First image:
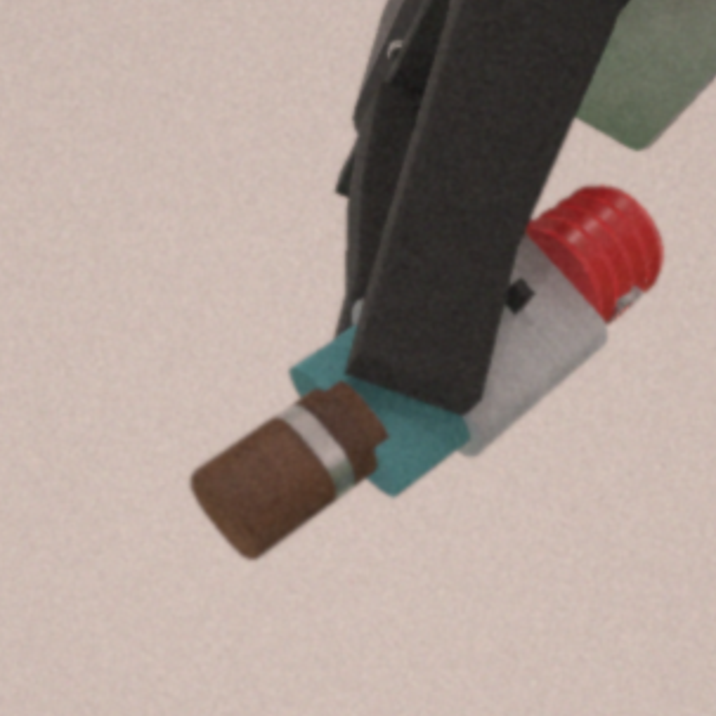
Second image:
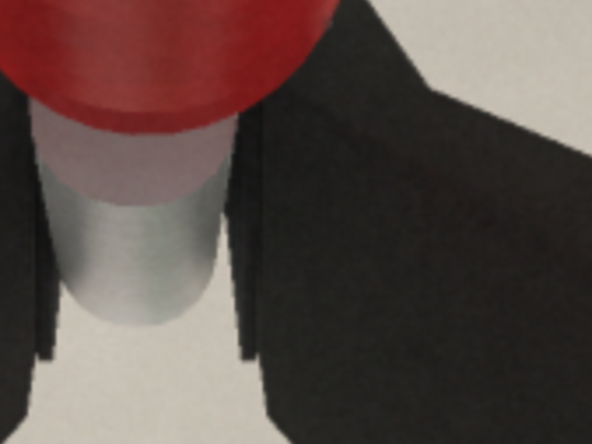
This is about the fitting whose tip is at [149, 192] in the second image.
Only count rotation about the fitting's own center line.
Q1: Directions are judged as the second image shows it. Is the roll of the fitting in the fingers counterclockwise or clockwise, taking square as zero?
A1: Clockwise
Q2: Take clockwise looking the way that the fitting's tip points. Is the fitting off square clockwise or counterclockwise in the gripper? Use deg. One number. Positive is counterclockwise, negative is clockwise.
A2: -5
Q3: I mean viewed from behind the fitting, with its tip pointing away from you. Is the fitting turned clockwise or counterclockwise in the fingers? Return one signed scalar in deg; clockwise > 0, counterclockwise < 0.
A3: 5
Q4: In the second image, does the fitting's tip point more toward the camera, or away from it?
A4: Away
